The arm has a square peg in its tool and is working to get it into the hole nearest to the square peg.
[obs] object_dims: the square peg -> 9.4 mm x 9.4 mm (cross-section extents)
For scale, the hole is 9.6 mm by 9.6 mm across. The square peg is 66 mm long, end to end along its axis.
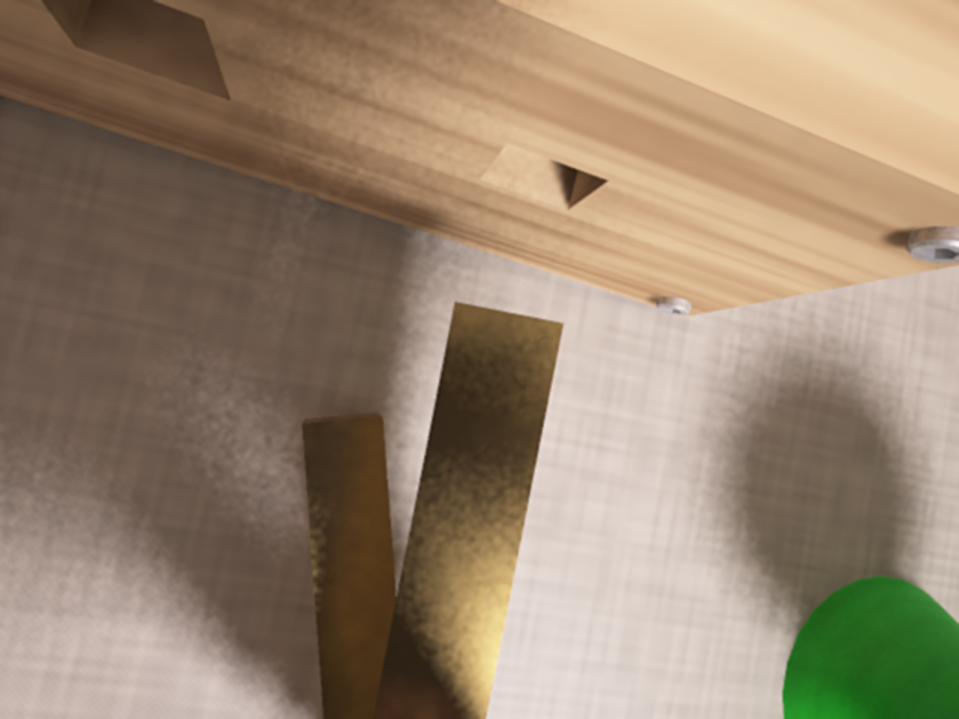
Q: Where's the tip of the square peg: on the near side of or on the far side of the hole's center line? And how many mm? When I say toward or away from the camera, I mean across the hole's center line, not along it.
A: far side, 0.1 mm
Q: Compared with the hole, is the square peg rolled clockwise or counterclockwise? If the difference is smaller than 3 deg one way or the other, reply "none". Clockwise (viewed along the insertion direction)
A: counterclockwise
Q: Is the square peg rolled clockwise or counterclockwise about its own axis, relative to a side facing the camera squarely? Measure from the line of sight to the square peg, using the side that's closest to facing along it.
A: clockwise
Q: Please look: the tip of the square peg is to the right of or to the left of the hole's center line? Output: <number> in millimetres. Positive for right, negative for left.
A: 0.0
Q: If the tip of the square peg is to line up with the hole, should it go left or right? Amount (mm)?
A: 0.0 mm
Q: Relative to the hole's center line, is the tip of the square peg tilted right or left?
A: left
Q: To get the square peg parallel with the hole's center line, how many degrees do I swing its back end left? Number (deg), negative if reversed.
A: 3
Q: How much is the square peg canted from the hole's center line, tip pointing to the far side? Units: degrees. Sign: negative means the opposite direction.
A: -6
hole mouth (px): (540, 180)
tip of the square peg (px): (505, 315)
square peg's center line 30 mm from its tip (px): (442, 637)
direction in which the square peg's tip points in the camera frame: [0.19, -0.98, 0.00]
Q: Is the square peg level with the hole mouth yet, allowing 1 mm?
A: no
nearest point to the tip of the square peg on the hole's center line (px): (505, 315)
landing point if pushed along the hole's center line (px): (540, 180)
